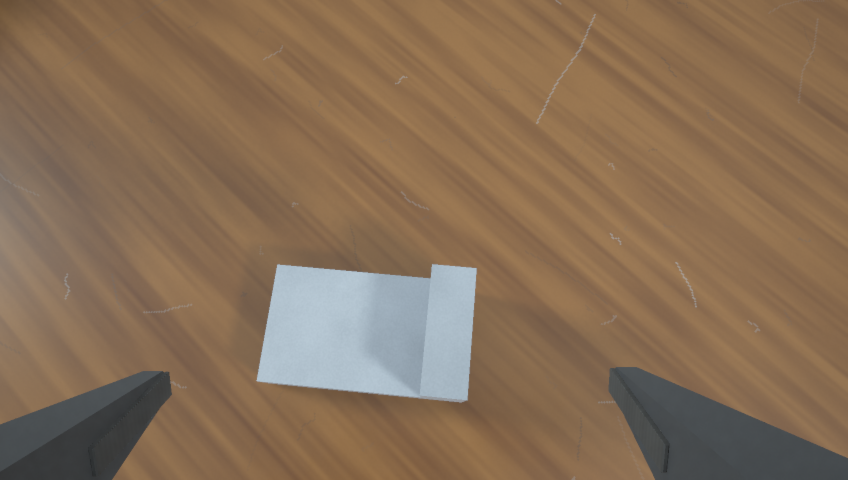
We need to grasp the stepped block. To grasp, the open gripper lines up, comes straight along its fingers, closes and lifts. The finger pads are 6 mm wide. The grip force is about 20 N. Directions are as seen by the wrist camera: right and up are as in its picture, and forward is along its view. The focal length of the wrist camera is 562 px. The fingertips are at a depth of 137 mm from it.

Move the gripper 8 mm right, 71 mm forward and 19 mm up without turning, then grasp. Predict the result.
It's held firmly, and lifts cleanly.

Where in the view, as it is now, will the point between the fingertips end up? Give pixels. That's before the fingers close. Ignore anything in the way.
(421, 281)

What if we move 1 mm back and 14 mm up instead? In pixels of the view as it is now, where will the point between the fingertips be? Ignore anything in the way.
(388, 323)

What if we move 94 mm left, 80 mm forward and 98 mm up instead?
(158, 76)
